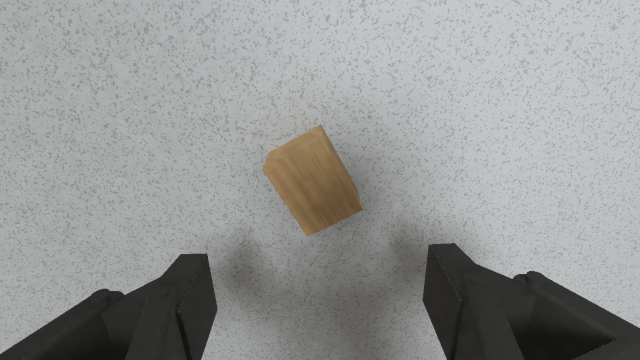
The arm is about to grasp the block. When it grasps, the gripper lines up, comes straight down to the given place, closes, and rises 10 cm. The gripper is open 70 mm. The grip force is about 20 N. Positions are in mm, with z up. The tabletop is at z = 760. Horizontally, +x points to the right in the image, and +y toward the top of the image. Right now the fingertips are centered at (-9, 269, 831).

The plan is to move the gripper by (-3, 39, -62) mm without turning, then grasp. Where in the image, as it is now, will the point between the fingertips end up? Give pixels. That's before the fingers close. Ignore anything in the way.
(309, 116)

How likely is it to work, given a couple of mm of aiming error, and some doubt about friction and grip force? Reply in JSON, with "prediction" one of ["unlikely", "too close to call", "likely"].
{"prediction": "unlikely"}
